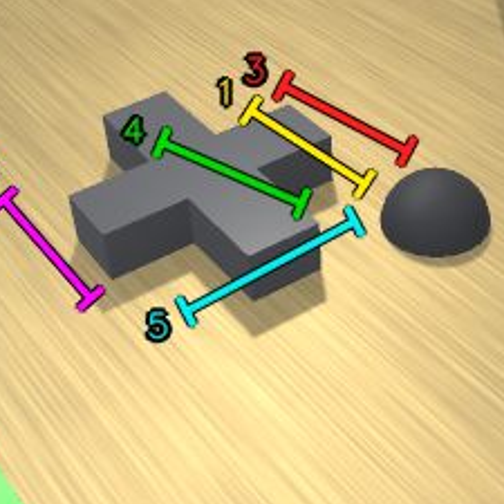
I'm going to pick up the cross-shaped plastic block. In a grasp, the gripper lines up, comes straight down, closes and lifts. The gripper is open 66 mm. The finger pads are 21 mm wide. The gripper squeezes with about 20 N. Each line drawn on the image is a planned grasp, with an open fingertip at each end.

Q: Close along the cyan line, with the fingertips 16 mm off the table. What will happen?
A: It's held firmly, and lifts cleanly.
